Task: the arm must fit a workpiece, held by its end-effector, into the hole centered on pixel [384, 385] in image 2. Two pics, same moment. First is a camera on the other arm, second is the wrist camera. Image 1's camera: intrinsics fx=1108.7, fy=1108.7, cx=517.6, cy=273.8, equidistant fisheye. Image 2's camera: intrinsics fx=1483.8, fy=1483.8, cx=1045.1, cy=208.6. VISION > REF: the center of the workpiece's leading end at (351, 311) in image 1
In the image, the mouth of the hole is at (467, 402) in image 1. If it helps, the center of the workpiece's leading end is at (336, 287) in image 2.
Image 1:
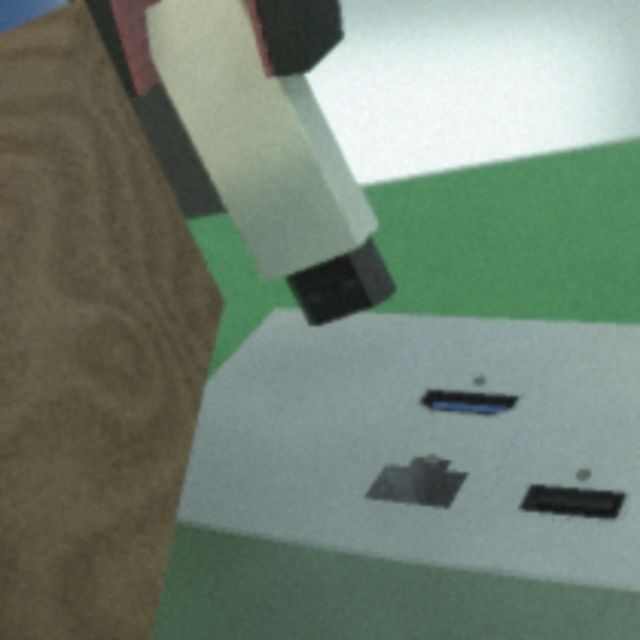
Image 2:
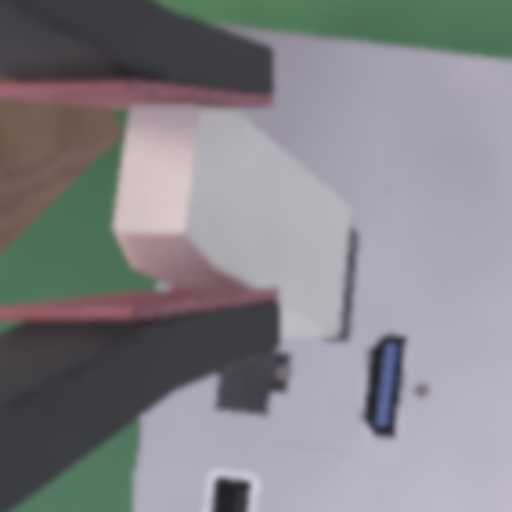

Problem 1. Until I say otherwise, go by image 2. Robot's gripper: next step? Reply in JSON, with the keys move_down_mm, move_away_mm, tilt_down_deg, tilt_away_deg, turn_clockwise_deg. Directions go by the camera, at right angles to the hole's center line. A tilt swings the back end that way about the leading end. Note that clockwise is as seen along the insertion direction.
{"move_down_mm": 13.9, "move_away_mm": 4.1, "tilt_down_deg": 15, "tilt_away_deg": 10, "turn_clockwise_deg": 8}
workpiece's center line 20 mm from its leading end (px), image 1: (286, 185)
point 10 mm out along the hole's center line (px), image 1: (454, 344)
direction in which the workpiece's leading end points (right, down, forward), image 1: [0.41, 0.87, 0.28]
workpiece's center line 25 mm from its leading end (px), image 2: (260, 236)
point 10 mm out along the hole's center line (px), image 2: (350, 396)
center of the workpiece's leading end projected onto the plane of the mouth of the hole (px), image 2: (388, 279)
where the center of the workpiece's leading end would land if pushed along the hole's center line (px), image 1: (374, 400)
